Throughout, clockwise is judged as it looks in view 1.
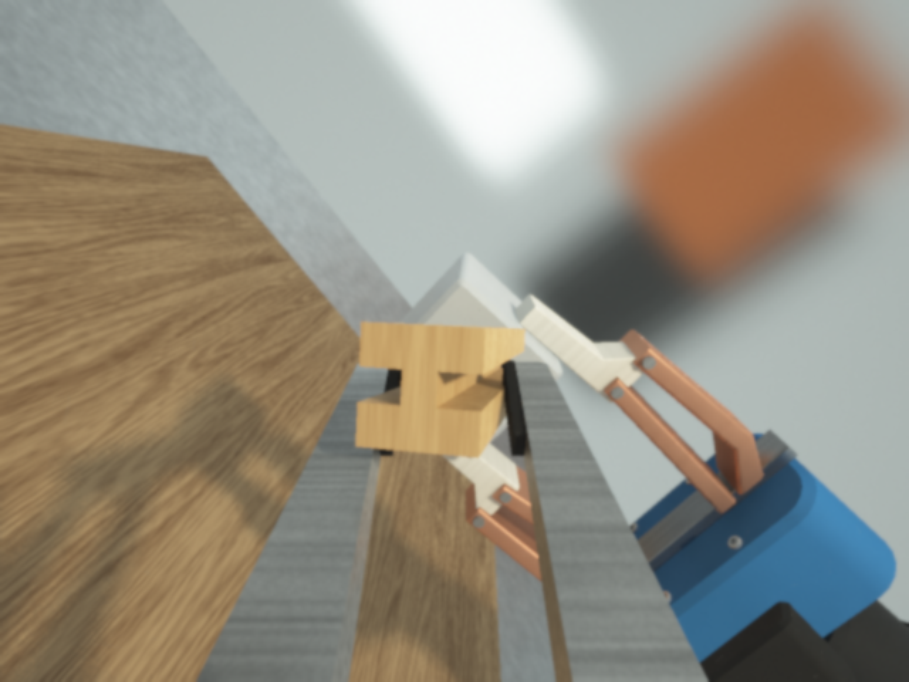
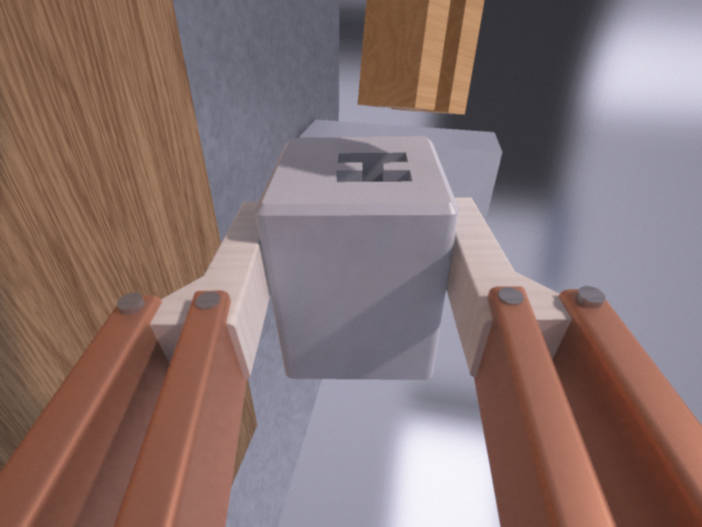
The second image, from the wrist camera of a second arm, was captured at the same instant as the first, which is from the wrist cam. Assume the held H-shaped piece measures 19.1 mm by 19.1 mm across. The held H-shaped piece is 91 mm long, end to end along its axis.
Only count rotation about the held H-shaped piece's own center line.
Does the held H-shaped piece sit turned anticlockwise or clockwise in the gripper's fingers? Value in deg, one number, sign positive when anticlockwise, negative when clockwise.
-3
